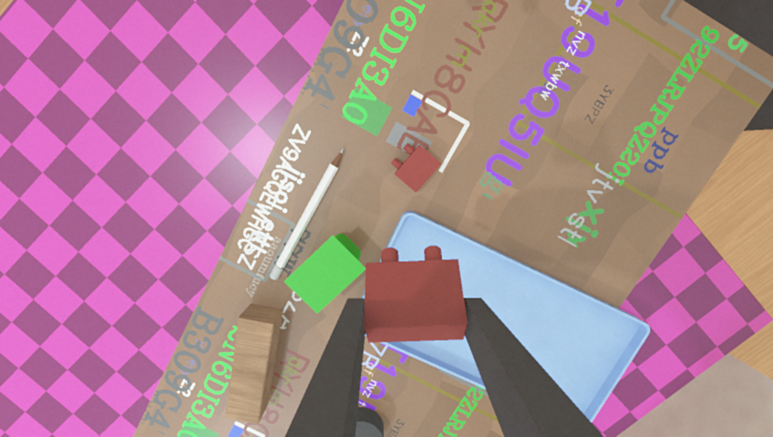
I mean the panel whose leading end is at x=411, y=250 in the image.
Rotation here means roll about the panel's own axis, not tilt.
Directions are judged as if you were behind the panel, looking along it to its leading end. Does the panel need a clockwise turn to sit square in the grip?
Yes
